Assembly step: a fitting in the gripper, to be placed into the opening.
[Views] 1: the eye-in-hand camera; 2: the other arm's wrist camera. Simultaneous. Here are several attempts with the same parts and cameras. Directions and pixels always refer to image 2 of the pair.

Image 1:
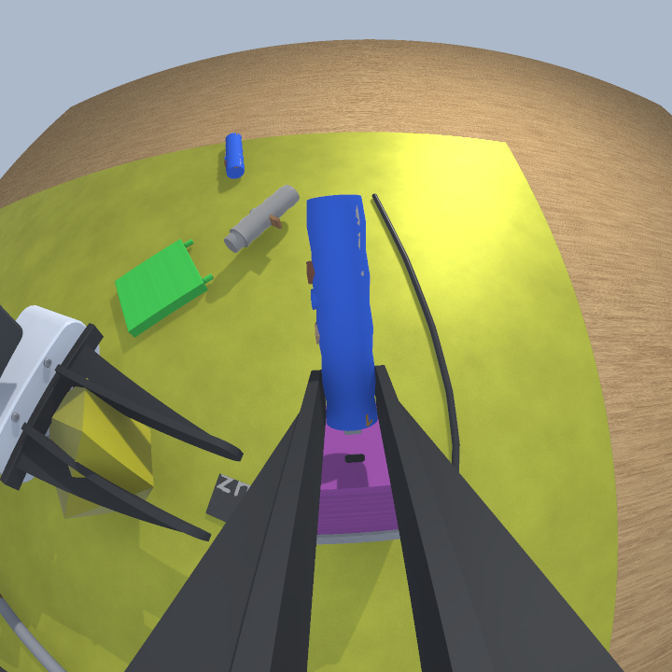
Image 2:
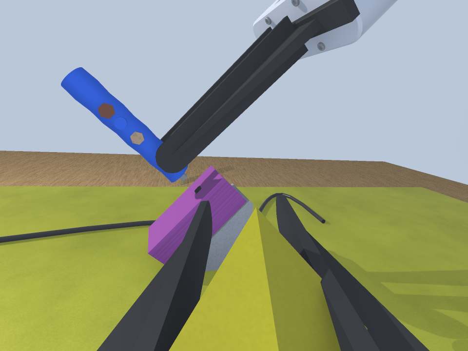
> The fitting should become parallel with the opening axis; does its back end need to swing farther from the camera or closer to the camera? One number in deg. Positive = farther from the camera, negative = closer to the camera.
0
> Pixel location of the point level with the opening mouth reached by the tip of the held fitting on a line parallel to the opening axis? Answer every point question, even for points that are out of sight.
(197, 189)
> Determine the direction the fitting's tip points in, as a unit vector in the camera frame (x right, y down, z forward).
[0.64, 0.65, 0.41]

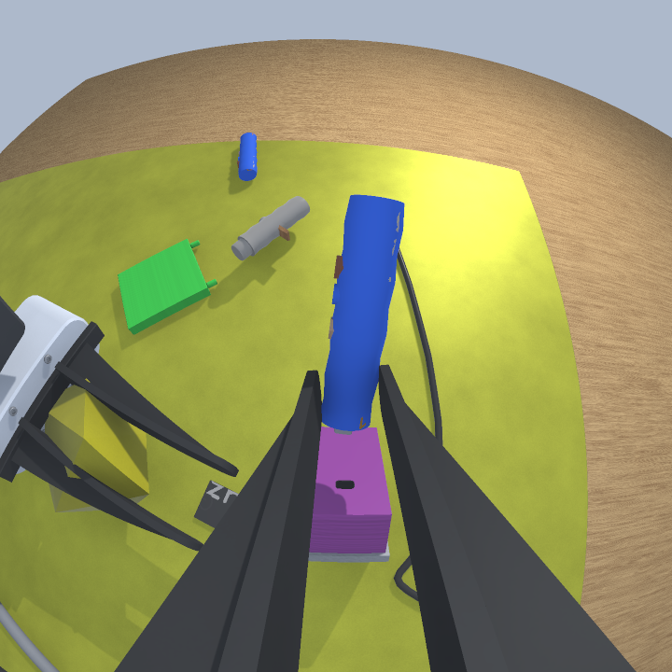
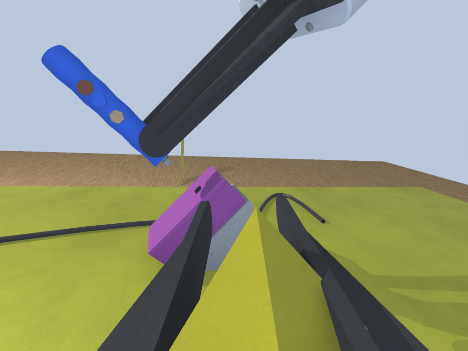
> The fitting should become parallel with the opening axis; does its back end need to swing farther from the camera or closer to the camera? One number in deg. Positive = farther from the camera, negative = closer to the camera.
-6
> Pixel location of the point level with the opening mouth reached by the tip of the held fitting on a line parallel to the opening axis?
(198, 189)
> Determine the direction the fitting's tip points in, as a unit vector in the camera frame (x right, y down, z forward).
[0.67, 0.68, 0.30]

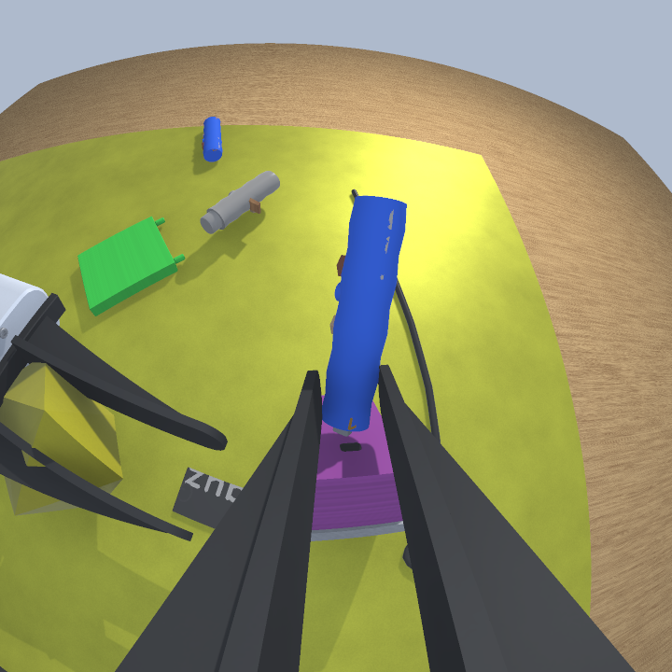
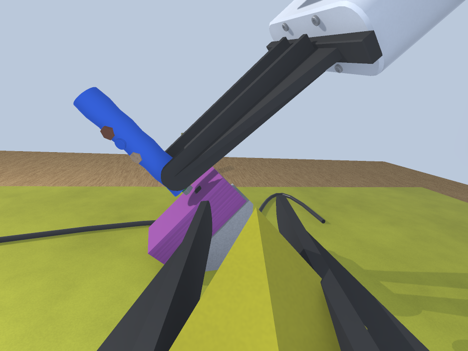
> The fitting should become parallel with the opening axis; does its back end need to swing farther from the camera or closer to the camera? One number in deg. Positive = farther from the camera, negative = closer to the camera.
-8
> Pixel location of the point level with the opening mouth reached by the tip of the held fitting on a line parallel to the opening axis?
(194, 195)
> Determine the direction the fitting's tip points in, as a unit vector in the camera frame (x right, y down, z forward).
[0.68, 0.68, 0.27]

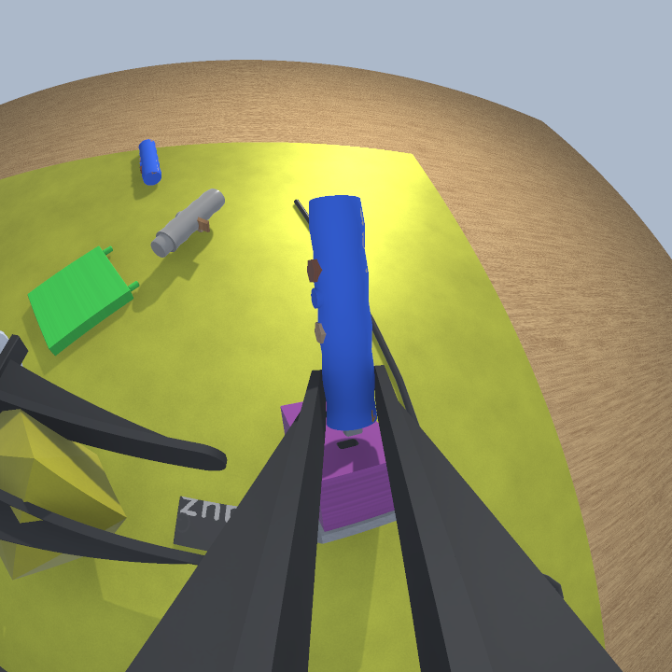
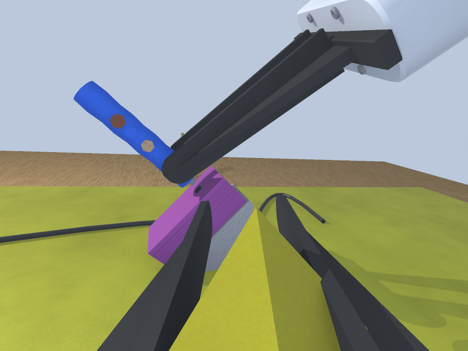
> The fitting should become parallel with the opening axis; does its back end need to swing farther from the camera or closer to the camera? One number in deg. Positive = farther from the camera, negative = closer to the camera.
-1
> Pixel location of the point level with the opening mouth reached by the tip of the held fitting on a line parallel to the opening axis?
(198, 187)
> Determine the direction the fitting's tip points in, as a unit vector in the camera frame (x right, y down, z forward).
[0.67, 0.63, 0.39]
